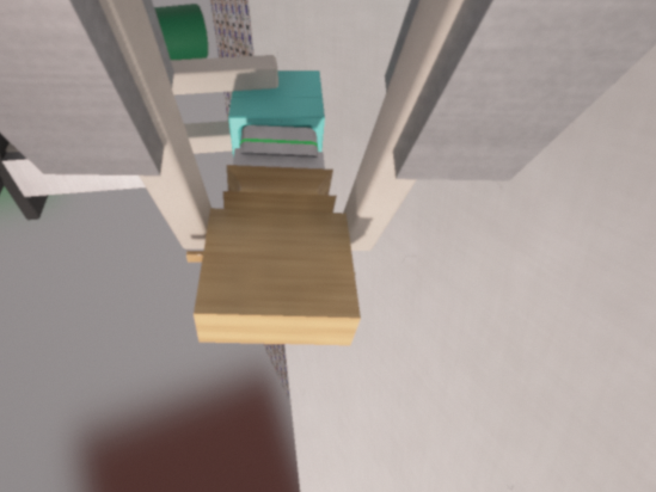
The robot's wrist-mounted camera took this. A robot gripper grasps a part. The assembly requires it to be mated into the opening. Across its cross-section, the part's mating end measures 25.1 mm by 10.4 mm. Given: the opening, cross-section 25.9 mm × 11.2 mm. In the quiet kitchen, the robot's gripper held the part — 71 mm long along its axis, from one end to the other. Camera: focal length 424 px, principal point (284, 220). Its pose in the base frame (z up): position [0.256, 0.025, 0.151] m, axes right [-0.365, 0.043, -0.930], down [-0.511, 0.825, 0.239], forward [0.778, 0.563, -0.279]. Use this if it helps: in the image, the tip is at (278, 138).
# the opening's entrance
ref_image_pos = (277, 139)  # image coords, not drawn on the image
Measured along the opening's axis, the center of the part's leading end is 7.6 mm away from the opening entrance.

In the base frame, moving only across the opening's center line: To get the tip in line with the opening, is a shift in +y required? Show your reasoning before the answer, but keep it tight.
Move right ≈ -0.6 mm, along [-0.36, 0.07, -0.93]
Move away from the camera ≈ 5.7 mm, along [0.24, 0.97, -0.02]
y: -0.6 × 0.07 + 5.7 × 0.97 = 5.5 mm
Final answer: Yes
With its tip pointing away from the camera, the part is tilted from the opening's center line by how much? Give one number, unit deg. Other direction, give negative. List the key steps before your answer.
Tip at (278, 138)
50 mm back along its center line: (277, 256)
If it were straight, that would be at (277, 256)
The difference has a component of 0.0 px away from the camera
At about 2.35 px/mm, that's 0.0 / 2.35 = 0.0 mm
Its tail end leans asin(0.0 / 50) = 0° that way
Final answer: 0
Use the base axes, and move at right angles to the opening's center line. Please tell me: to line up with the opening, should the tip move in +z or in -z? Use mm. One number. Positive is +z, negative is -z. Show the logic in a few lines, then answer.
Move right ≈ -0.6 mm, along [-0.36, 0.07, -0.93]
Move away from the camera ≈ 5.7 mm, along [0.24, 0.97, -0.02]
z: -0.6 × -0.93 + 5.7 × -0.02 = 0.4 mm
Final answer: 0.4
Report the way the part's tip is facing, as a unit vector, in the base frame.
[0.90, -0.23, -0.36]
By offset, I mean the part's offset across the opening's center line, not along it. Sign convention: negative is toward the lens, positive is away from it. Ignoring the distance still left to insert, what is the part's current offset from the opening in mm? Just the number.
-5.7
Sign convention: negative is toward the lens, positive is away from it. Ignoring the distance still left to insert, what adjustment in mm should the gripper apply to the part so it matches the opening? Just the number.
5.7
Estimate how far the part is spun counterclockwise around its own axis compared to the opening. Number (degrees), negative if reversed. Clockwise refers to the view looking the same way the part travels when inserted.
-3
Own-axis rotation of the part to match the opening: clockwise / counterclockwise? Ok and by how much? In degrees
Counterclockwise, 3 deg
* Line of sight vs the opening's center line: 37 deg
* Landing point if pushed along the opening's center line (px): (278, 125)
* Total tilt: 0 deg
